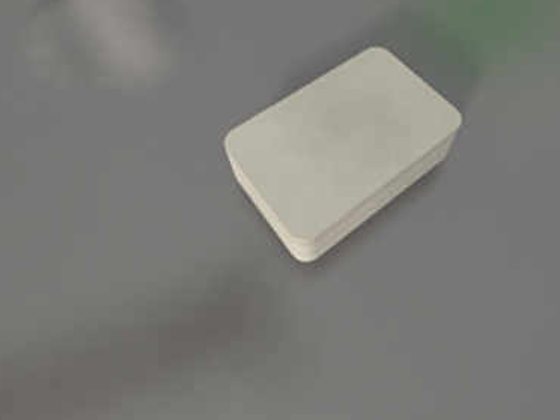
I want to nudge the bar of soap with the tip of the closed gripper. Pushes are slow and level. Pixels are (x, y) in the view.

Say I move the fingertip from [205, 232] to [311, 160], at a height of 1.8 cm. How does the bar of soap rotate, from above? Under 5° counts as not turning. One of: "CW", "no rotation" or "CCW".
no rotation

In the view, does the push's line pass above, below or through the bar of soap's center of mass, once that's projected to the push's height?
Through it

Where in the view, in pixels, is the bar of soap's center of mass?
[344, 145]

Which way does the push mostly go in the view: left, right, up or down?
right
